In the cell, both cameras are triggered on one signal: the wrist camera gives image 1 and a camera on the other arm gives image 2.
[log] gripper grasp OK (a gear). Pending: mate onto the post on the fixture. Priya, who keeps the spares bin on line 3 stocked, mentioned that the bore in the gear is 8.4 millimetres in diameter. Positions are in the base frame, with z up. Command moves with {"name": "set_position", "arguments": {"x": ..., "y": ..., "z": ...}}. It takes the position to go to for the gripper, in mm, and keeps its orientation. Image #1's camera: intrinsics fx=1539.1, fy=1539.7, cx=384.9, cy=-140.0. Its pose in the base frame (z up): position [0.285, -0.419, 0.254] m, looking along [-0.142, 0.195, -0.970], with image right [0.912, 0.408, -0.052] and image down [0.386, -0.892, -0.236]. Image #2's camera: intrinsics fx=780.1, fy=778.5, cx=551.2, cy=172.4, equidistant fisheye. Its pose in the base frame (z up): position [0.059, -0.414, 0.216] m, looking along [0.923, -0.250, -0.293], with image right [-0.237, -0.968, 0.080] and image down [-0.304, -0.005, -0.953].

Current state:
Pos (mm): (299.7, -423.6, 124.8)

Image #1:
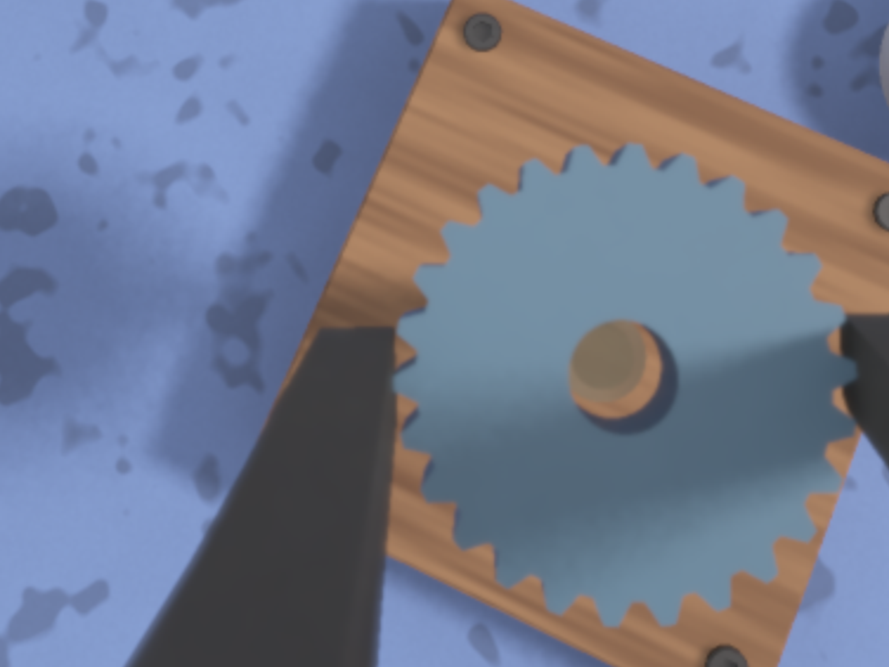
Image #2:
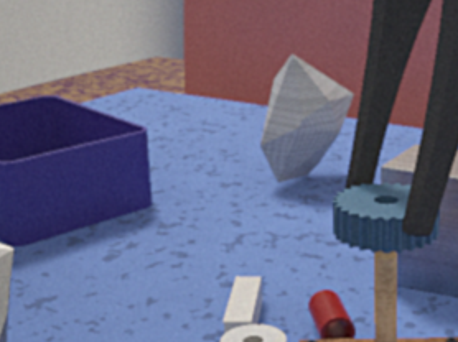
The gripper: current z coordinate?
124.8
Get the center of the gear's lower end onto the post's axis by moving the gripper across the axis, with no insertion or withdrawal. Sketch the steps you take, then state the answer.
Now at (299.7, -423.6, 124.8)
Move by (-0.1, 0.1, 0.0)
x: 299.7 - 0.1 = 299.6
y: -423.6 + 0.1 = -423.5
z: 124.8 + 0.0 = 124.8
So: {"name": "set_position", "arguments": {"x": 299.6, "y": -423.5, "z": 124.8}}
